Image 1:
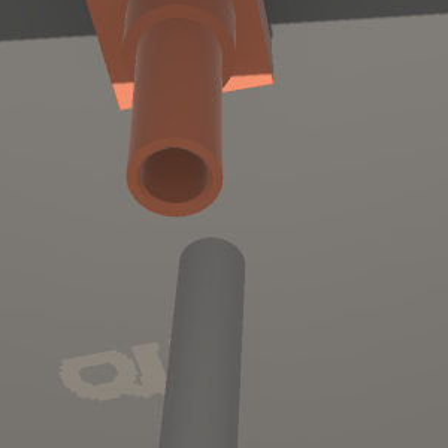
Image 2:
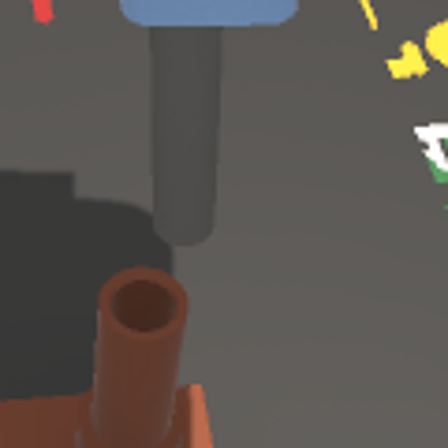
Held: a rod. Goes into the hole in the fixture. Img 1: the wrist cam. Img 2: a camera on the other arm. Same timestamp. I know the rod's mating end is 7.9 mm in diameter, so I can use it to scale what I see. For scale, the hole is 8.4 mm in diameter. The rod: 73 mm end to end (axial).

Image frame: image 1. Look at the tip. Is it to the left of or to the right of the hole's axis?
right
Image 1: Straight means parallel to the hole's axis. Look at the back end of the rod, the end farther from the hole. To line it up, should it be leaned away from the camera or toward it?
Away
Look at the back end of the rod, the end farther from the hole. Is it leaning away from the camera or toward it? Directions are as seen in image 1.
Toward it
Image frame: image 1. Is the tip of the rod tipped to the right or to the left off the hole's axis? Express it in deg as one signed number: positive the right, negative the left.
3
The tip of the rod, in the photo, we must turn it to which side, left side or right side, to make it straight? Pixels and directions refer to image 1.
left
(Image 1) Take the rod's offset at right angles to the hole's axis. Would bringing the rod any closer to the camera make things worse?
No
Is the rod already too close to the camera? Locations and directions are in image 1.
No
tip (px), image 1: x=212, y=264
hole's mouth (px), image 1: x=174, y=178
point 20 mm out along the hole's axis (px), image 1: x=170, y=281
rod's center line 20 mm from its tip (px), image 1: x=204, y=372
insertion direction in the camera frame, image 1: [-0.05, -0.67, 0.74]
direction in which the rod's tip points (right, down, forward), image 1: [-0.01, -0.62, 0.78]
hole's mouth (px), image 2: x=143, y=303
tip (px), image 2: x=183, y=221
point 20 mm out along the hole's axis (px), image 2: x=153, y=206
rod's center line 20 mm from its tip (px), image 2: x=185, y=118
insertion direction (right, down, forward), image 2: [0.06, 0.60, 0.79]
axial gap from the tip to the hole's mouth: 12.0 mm
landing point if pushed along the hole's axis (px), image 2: x=176, y=277
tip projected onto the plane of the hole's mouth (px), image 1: x=212, y=205
